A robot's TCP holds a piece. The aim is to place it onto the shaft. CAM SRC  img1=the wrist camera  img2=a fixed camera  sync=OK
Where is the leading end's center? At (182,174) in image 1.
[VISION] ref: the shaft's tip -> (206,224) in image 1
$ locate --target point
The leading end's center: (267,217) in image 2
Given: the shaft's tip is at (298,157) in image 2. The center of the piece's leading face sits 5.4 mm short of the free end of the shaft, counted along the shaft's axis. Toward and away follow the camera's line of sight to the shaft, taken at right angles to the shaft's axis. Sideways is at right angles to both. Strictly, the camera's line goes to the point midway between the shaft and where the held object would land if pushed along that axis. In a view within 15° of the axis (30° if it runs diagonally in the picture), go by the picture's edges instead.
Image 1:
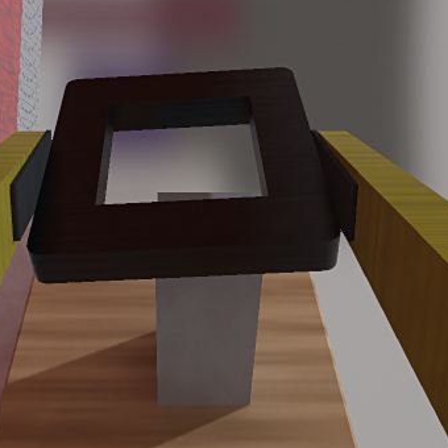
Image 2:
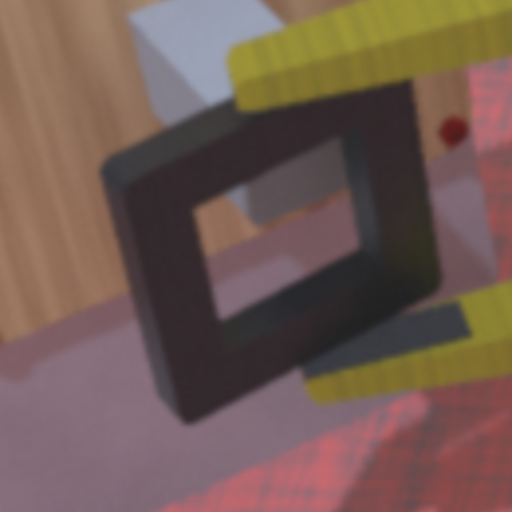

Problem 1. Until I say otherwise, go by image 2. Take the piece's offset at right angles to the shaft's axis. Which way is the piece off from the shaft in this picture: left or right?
left

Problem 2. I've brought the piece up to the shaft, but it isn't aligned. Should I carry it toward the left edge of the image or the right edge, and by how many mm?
The right edge, 10.7 mm

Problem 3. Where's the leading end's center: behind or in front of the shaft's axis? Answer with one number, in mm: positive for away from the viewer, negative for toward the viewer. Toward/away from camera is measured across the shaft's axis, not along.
0.6

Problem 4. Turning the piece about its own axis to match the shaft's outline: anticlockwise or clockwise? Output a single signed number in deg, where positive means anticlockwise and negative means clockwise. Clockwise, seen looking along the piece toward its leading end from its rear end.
-0.1

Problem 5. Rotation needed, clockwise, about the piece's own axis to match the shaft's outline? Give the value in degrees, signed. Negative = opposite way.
0.1

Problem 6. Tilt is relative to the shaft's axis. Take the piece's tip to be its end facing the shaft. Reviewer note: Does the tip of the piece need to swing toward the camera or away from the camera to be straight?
The tip needs to swing 5.8° away from the camera.

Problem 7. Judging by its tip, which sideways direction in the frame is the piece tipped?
Left

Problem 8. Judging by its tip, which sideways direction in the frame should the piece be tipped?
Right
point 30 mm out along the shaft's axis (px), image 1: (211,95)
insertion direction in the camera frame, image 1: [0.00, 0.87, 0.49]
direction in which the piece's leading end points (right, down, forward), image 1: [0.07, 0.82, 0.57]
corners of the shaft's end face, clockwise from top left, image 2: (232,130), (341,84), (362,182), (256,228)
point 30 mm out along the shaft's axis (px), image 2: (379,244)
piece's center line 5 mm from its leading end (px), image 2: (283,232)
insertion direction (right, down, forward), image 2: [-0.52, -0.56, 0.64]
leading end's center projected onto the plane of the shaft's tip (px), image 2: (253,201)
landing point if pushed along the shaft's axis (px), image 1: (182,194)

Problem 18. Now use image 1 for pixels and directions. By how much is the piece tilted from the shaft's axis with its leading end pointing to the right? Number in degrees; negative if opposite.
3.6

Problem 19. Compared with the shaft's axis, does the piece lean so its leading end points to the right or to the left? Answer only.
right

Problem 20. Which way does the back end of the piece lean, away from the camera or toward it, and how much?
Toward the camera, 5.7 degrees.

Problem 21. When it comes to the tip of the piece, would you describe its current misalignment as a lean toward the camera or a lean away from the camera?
Away
